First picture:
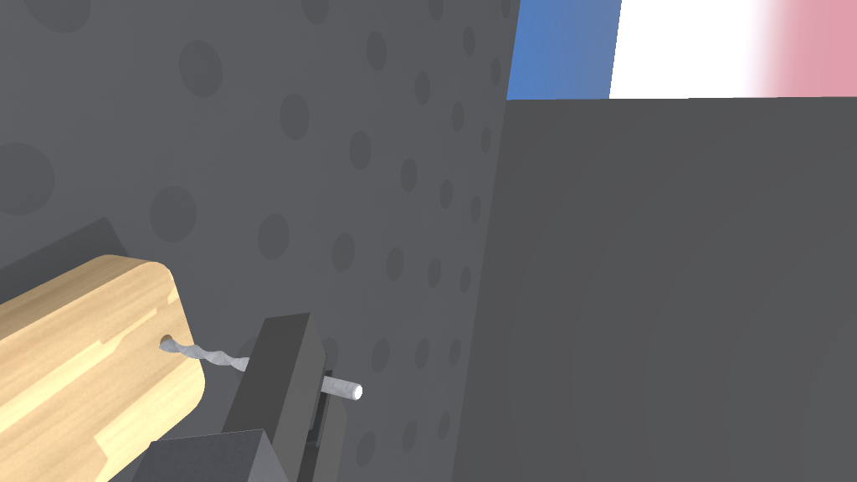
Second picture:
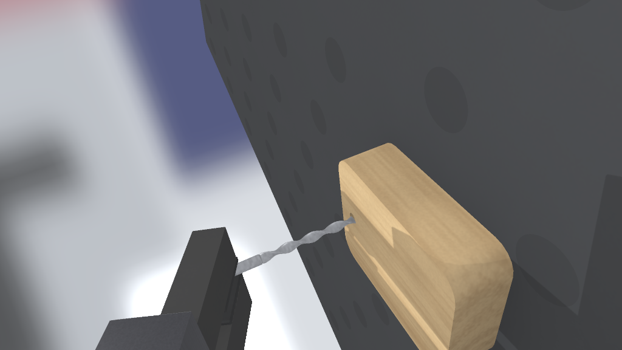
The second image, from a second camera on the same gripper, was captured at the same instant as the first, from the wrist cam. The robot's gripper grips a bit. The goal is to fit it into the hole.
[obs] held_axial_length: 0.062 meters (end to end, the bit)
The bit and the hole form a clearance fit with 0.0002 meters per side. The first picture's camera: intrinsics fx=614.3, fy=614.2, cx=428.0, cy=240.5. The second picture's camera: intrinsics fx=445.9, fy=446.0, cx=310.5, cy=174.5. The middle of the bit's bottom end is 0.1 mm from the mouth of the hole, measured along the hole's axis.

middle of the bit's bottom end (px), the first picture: (164, 344)
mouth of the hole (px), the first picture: (166, 341)
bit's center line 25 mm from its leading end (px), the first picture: (234, 361)
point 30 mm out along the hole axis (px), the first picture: (251, 362)
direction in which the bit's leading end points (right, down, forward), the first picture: [-0.89, -0.10, 0.45]
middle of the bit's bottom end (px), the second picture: (353, 219)
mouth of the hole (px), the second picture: (352, 218)
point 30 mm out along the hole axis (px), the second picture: (272, 252)
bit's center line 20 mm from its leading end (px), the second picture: (300, 242)
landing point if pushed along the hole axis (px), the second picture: (353, 219)
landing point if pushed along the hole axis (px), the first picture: (163, 343)

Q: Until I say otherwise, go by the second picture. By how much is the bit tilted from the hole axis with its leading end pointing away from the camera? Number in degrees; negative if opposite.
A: 0

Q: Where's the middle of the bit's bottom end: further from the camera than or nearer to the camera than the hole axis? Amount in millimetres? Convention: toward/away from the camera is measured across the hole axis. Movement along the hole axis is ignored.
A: 0.6 mm nearer

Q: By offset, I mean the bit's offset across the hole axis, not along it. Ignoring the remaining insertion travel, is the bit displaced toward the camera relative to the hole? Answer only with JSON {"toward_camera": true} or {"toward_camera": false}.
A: {"toward_camera": true}

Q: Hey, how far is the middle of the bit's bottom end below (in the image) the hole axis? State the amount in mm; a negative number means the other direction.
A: 0.6

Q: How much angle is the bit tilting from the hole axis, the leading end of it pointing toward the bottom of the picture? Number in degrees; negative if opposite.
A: 0
